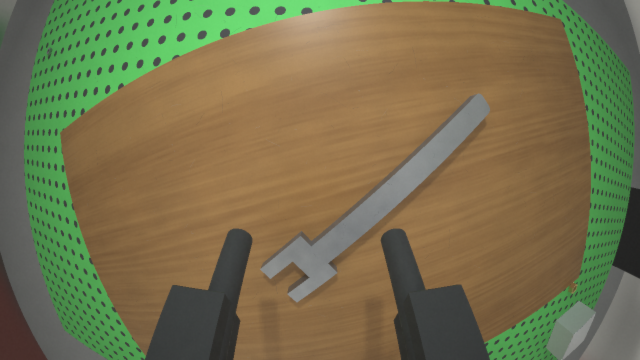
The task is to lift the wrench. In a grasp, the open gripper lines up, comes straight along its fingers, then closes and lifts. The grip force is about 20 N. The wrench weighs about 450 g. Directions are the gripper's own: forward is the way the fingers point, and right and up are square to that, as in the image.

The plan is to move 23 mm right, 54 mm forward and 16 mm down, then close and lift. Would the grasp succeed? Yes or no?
No

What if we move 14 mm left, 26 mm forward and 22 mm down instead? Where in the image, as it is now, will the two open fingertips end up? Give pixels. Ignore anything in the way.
(246, 232) and (347, 233)

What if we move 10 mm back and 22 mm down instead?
(256, 277) and (377, 277)

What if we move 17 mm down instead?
(257, 258) and (375, 258)
